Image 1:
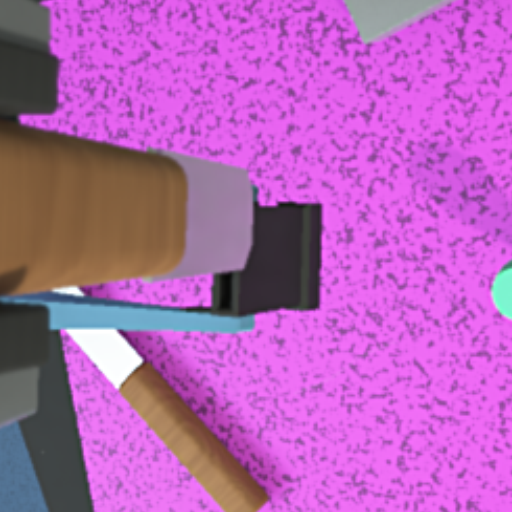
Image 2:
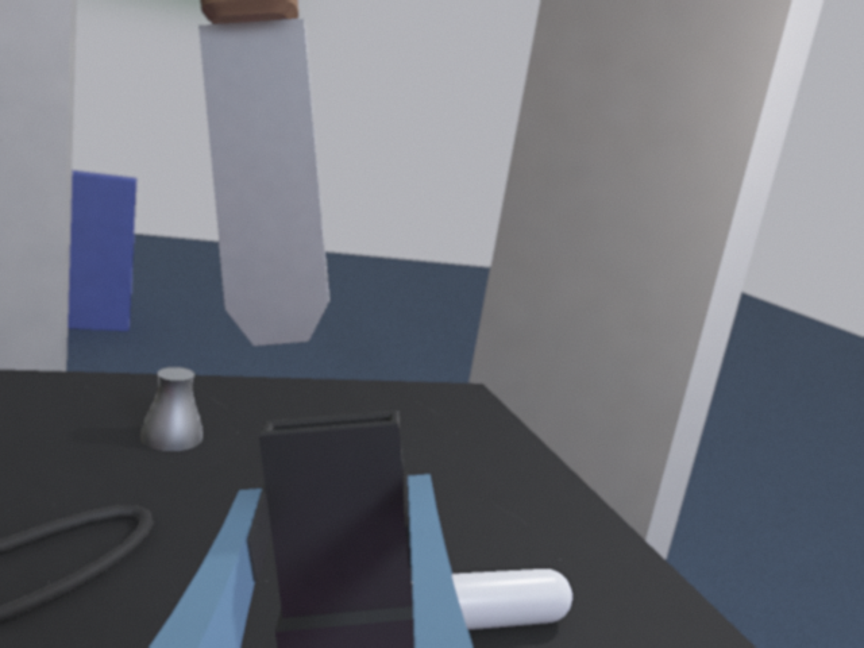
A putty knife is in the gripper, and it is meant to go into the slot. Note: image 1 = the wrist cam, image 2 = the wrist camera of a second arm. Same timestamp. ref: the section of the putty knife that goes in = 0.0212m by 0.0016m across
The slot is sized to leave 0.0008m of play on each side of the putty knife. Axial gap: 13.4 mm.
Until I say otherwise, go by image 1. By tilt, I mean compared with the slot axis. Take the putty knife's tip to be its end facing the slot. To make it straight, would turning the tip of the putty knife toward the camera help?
Yes
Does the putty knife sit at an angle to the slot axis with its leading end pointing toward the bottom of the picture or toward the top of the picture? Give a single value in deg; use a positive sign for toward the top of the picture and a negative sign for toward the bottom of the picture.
0
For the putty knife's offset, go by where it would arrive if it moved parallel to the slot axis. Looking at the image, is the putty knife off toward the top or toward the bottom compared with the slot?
It's off toward the top of the image.
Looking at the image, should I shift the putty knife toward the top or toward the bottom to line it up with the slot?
Shift it toward the bottom of the image.
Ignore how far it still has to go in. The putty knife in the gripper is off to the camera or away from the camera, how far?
To the camera, 13.0 mm.
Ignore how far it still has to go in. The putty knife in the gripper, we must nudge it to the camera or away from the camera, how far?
Away from the camera, 13.0 mm.
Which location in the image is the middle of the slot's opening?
(225, 260)
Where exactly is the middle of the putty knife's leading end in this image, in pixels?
(250, 219)
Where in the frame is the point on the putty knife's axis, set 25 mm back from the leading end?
(219, 217)
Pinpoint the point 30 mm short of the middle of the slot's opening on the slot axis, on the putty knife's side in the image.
(163, 264)
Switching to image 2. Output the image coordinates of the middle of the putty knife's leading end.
(281, 343)
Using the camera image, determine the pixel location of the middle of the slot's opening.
(330, 421)
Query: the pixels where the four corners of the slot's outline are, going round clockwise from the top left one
(273, 423), (388, 413), (388, 419), (270, 429)
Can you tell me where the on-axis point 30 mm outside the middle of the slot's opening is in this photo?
(314, 270)
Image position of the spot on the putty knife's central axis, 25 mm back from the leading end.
(270, 222)
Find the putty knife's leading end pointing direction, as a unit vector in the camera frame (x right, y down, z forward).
[0.08, 1.00, 0.06]
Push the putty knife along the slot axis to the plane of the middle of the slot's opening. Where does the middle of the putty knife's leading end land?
(288, 404)
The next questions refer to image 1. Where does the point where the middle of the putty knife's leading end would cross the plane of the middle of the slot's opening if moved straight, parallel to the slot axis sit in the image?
(274, 219)
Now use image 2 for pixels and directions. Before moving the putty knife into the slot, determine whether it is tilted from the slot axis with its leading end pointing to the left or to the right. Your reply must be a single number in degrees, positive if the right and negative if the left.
-1
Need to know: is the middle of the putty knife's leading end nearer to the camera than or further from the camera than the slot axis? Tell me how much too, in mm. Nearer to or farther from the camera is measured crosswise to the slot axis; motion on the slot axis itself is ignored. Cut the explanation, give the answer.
13.8 mm further
